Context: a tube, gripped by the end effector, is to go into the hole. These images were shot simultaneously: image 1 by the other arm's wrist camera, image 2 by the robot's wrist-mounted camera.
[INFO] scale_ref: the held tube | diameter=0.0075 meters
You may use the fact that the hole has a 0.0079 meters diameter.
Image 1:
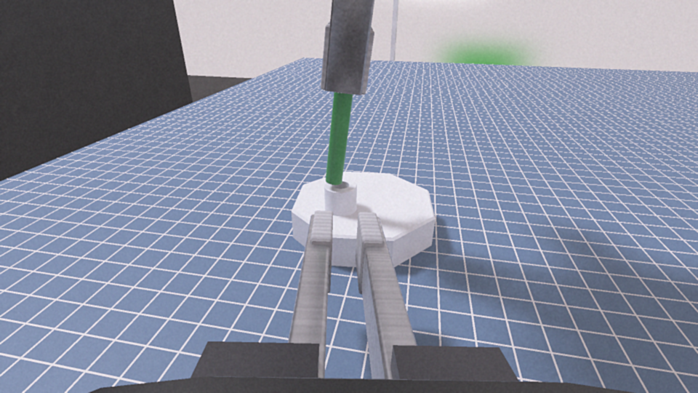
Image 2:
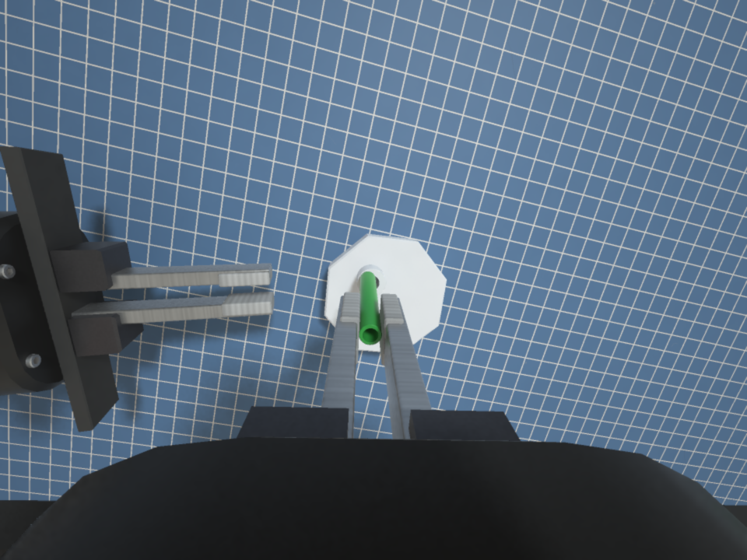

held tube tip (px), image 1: (333, 181)
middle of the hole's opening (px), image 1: (340, 184)
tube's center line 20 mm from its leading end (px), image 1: (338, 138)
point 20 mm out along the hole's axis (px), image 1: (340, 142)
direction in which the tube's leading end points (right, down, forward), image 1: [-0.12, 0.86, 0.49]
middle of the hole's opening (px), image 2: (371, 283)
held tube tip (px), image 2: (367, 278)
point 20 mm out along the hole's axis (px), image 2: (374, 293)
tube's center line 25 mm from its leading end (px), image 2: (368, 297)
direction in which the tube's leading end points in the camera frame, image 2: [-0.03, -0.32, 0.95]
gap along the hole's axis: 2.9 mm
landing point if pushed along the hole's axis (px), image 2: (367, 277)
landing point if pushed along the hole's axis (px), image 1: (333, 186)
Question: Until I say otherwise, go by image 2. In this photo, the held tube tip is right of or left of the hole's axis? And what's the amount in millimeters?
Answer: 2.1 mm left
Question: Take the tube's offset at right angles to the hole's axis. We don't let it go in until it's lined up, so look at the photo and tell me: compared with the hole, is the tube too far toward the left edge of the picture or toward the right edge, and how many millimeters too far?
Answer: Toward the left edge, 2.1 mm
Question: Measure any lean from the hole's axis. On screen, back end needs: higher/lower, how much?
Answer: Higher, 6°
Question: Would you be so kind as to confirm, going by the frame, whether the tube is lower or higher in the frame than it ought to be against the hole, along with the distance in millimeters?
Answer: Higher, 3.1 mm
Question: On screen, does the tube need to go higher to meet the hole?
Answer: No
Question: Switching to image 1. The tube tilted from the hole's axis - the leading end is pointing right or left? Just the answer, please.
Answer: left
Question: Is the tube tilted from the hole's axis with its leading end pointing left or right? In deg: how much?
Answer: 6° left
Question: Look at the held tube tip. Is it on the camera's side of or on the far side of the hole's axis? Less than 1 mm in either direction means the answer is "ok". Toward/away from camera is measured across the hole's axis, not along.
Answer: camera's side
